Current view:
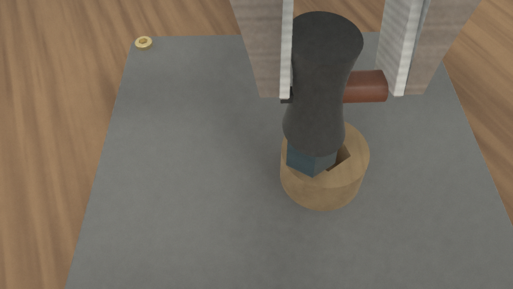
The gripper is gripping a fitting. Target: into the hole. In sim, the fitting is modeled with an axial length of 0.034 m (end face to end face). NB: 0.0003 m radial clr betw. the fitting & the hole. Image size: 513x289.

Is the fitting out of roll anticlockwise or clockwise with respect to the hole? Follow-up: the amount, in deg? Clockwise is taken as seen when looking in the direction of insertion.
1° anticlockwise

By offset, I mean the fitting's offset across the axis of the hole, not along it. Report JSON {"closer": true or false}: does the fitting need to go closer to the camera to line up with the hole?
{"closer": false}

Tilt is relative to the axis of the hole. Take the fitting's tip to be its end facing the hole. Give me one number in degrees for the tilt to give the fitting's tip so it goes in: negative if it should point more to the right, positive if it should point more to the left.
+2°

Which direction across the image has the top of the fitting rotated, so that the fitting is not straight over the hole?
Left

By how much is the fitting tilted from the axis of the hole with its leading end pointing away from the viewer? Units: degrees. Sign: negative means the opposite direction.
-8

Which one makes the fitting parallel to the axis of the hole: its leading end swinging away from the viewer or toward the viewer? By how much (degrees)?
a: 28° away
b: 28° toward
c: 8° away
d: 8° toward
c

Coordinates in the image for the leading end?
[309, 159]

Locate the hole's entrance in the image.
[325, 149]

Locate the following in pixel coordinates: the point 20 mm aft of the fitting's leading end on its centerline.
[316, 95]

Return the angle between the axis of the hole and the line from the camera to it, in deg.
36

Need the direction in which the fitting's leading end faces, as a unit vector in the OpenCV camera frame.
[0.02, 0.71, 0.71]

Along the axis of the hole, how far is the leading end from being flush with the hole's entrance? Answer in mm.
3 mm

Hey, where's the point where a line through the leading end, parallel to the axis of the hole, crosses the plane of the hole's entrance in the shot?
[308, 165]

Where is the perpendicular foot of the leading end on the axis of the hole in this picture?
[326, 143]

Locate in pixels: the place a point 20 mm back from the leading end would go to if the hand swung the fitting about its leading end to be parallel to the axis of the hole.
[318, 105]
